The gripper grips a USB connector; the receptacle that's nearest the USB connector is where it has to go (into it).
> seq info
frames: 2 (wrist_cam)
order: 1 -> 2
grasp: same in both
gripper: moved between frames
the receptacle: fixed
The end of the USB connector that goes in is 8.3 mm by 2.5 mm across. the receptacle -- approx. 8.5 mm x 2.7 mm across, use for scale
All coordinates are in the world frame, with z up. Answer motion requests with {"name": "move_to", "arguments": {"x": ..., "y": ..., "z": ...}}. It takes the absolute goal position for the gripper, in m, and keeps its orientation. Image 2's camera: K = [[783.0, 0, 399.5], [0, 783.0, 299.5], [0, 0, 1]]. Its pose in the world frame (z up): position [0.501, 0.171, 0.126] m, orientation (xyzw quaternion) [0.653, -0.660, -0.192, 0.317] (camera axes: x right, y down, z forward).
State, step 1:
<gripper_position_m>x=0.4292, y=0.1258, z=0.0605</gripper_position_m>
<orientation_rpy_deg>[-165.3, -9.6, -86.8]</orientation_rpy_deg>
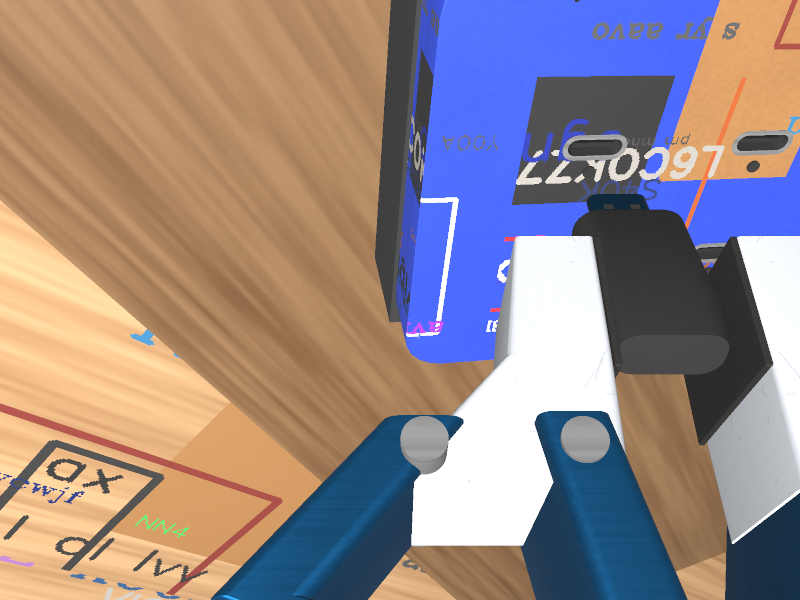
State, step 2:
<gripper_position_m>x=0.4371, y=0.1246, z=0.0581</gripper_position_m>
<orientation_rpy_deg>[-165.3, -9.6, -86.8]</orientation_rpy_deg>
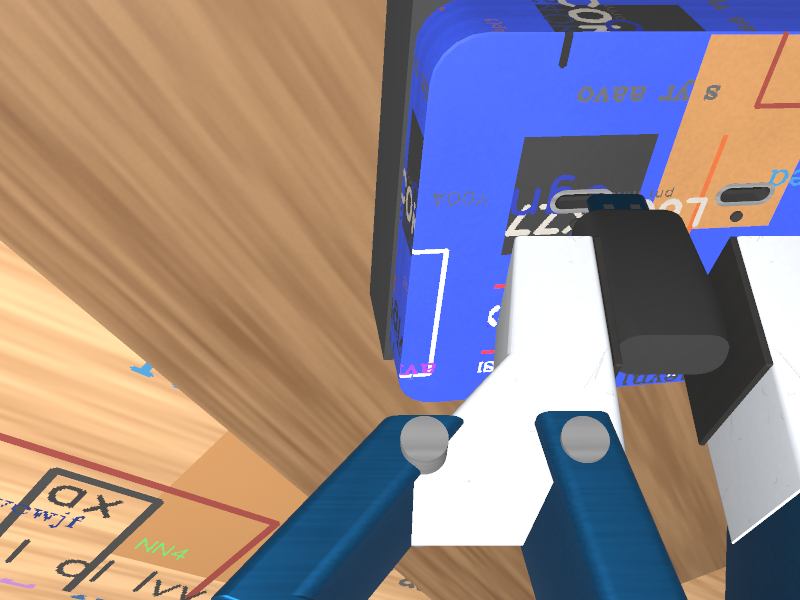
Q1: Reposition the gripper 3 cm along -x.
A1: {"name": "move_to", "arguments": {"x": 0.4071, "y": 0.1246, "z": 0.0581}}
